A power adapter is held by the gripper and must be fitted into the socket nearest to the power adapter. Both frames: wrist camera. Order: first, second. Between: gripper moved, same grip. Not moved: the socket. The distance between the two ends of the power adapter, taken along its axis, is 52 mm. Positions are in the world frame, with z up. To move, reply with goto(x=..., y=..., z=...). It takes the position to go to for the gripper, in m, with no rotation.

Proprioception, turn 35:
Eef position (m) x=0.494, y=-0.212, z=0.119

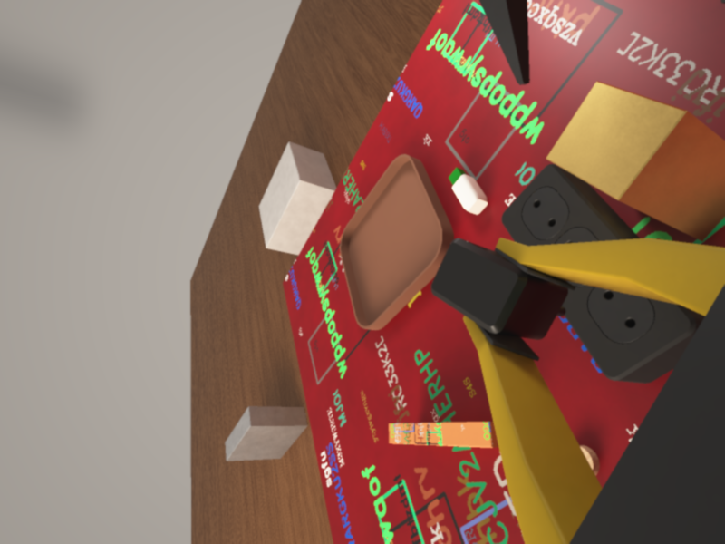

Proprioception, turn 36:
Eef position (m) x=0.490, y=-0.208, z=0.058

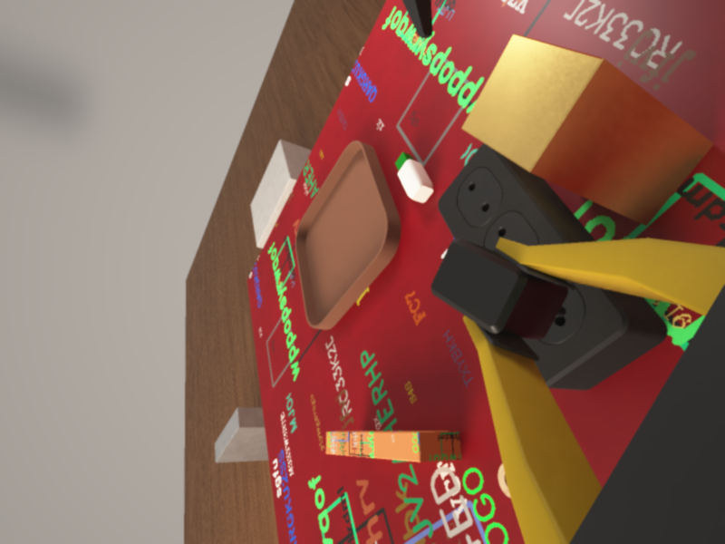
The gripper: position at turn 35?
x=0.494, y=-0.212, z=0.119
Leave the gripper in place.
goto(x=0.490, y=-0.208, z=0.058)
